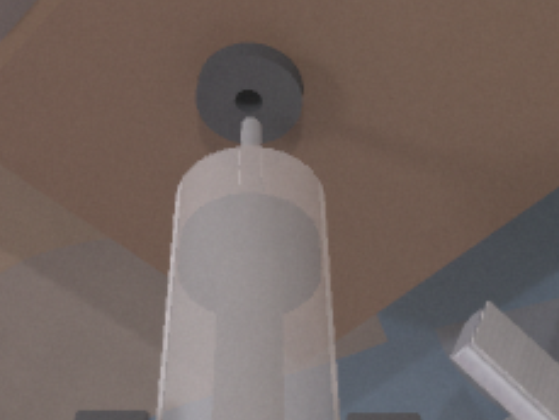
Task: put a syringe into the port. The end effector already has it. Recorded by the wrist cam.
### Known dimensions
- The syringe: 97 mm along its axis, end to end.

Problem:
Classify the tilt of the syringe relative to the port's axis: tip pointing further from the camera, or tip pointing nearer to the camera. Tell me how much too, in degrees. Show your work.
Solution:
If it were straight, the syringe would be seen about 36° from end-on
It's seen about 39° from end-on
Its back end leans 39 - 36 = 3° further from the camera, so its tip points nearer to the camera
So: 3° nearer
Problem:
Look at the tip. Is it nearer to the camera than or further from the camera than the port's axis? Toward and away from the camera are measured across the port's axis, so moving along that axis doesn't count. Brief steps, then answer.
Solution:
Tip at [251, 124], port at [248, 101]
Gap along the axis ≈ 2.6 mm
Pushed straight in, it lands at [252, 115]
Its miss has a component of 14.0 px further from the camera
Scale that way ≈ 4.71 px/mm
Offset = 14.0 / 4.71 = 3.0 mm
So: Further
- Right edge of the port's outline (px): [262, 103]
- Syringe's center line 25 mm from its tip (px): [250, 226]
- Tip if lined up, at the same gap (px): [247, 109]
